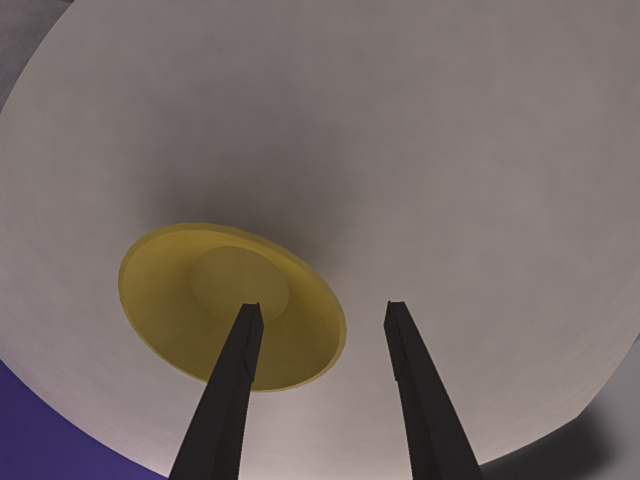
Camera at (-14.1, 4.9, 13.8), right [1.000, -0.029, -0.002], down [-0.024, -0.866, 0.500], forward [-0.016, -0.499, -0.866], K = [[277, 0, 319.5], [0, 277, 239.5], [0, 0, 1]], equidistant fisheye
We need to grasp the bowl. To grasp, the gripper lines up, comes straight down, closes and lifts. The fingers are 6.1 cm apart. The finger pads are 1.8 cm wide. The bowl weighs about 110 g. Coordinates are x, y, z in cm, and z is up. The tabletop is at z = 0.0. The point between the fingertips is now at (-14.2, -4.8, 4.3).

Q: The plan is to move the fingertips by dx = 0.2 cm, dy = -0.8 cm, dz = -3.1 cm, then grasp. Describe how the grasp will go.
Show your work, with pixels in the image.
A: Open fingertips: (275, 288) and (377, 286)
Their height above the table: 1.2 cm
Way in: clear.
The fingers overlap it by 3.0 cm from their tips.
Width at the pads: 3.0 cm
Once gripped, the pads press on it about 25° from head-on.
Weight: about 110 g
Center of mass: (233, 304), 5.4 cm horizontally from the middle of where it's gripped
That's more twist than the pads can resist.
Answer: It swings in the fingers, since they grip too far from its center of mass.

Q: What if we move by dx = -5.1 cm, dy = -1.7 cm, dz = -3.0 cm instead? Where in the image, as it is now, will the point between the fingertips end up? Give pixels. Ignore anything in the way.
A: (241, 300)

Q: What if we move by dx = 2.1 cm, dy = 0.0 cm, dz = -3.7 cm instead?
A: (358, 270)
